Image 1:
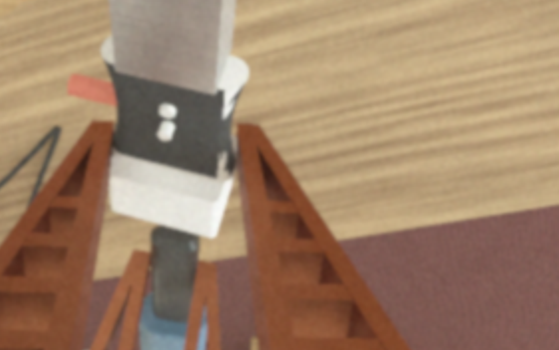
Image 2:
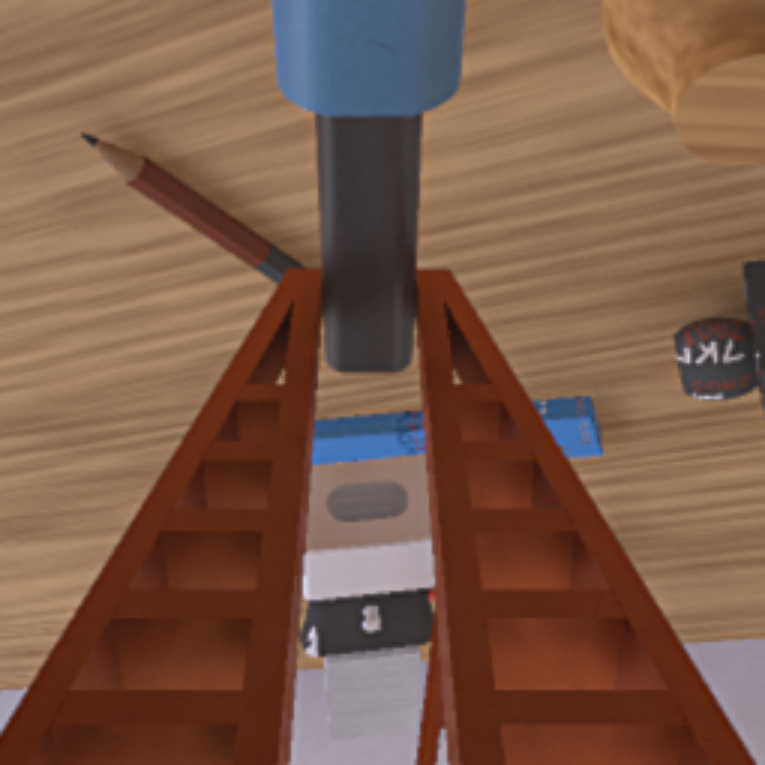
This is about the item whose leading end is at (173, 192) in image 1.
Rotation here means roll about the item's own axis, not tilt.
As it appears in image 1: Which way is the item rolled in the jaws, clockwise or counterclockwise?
clockwise
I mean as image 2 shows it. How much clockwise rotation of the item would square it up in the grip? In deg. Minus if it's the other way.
16
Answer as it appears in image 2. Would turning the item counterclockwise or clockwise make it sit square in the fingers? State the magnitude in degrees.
16° clockwise
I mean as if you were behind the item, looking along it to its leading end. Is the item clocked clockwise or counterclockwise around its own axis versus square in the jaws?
clockwise
